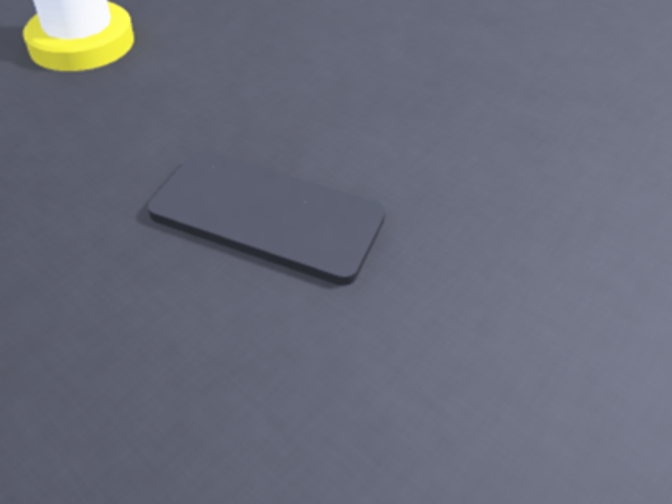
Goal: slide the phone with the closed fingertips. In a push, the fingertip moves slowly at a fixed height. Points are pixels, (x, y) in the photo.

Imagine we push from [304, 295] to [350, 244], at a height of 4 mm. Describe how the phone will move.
It slides, and turns counterclockwise by about 25° (seen from above).
